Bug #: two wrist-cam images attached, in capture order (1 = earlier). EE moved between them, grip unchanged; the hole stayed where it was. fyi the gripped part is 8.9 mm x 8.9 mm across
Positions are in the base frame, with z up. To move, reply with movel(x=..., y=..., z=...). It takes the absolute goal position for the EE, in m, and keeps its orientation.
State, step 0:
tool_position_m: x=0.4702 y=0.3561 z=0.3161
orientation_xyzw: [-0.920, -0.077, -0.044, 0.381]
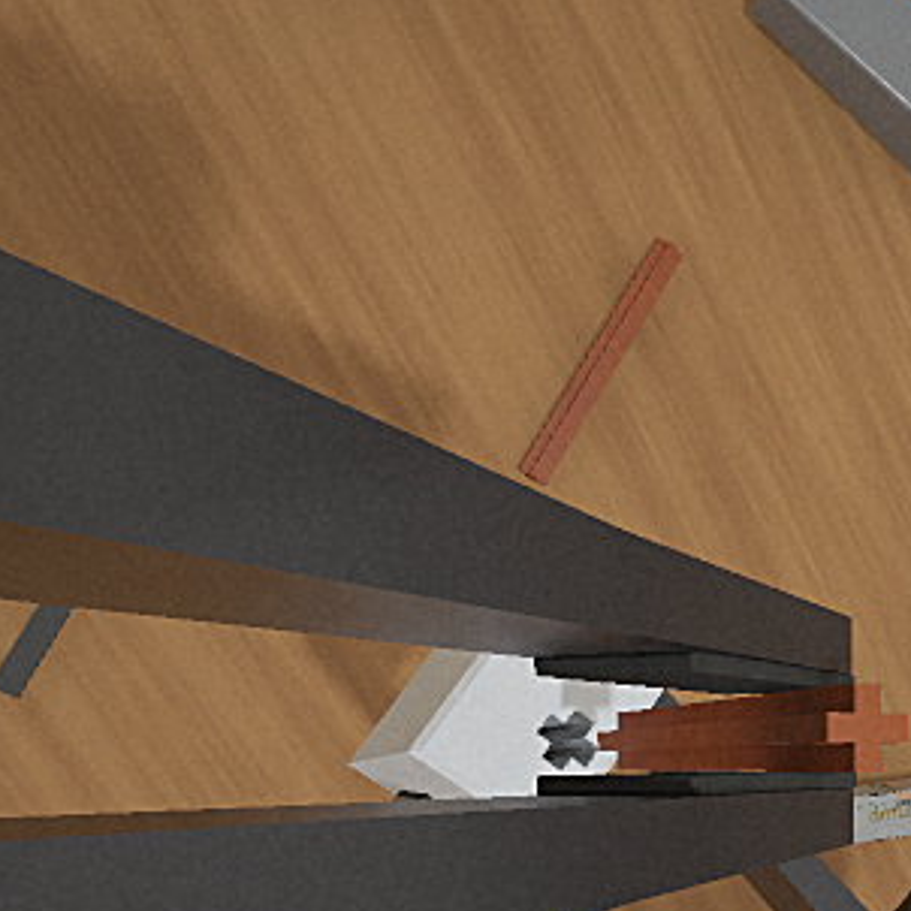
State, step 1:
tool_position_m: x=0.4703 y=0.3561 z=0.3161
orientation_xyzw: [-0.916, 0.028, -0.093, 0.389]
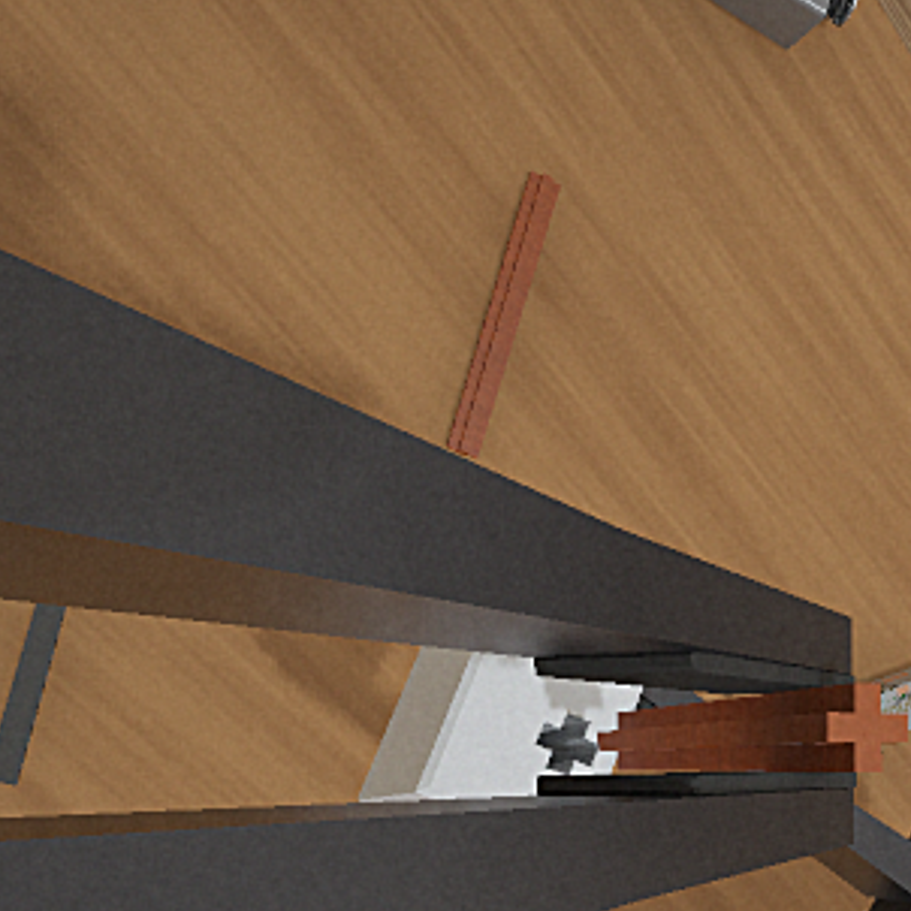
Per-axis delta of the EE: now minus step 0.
x=0.0001 y=0.0000 z=0.0000
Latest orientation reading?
[-0.916, 0.028, -0.093, 0.389]
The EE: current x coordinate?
0.4703 m
